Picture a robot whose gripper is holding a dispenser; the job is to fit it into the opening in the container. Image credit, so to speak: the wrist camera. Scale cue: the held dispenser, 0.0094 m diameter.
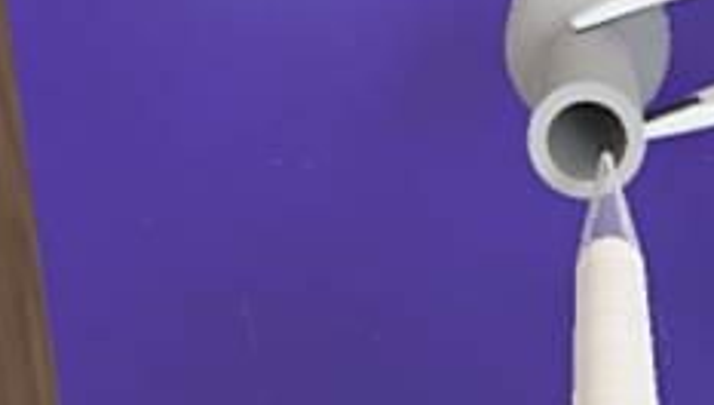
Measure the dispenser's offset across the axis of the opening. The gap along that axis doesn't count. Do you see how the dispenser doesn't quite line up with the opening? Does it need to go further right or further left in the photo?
It needs to go further left.

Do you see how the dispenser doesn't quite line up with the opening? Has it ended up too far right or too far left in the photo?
It's ended up too far right.

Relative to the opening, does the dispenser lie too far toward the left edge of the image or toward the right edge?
It lies too far toward the right edge.
